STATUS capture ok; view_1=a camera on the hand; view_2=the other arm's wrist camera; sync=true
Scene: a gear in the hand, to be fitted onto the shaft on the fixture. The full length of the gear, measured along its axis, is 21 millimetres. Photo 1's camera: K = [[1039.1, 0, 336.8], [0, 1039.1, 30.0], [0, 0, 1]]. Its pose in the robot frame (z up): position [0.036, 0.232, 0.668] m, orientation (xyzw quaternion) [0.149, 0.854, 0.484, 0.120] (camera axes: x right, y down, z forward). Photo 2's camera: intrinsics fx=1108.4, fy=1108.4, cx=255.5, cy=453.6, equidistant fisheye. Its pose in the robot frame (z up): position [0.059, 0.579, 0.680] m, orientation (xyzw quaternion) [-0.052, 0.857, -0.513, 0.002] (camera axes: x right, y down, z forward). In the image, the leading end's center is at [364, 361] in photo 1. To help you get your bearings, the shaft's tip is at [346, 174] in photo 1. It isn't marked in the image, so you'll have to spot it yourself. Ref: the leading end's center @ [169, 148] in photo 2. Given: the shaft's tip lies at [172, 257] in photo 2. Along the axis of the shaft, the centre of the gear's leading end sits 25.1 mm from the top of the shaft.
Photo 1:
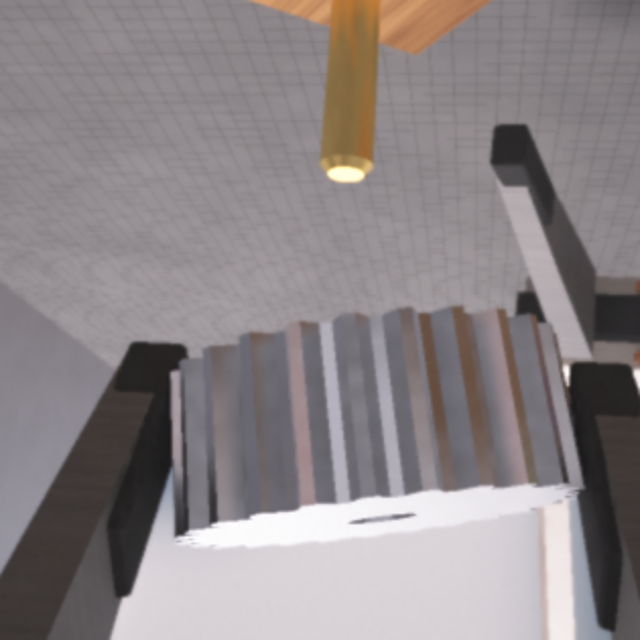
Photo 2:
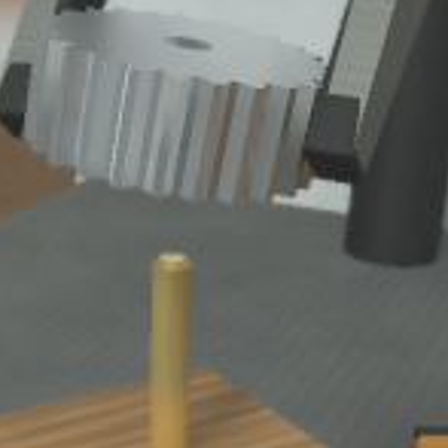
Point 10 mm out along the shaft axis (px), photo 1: [342, 238]
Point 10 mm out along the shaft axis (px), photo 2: [173, 210]
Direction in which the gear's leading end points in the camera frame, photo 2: [-0.20, 0.82, 0.53]
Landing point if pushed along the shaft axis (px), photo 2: [166, 273]
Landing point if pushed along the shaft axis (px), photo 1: [371, 198]
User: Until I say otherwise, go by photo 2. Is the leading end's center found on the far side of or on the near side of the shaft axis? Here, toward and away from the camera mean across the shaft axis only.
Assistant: Near side
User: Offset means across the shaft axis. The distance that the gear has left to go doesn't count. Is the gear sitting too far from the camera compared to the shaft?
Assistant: No
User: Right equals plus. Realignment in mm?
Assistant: 1.1 mm
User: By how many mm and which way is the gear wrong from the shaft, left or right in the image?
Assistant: 1.1 mm left
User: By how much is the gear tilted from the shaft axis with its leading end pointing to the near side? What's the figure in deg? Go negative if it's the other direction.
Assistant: -5
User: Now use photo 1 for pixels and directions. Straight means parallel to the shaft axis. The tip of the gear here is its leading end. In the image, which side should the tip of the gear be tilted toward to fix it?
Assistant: Right
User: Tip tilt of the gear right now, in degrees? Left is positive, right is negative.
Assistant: +10°
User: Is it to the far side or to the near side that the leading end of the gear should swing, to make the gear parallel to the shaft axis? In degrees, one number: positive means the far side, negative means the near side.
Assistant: 0
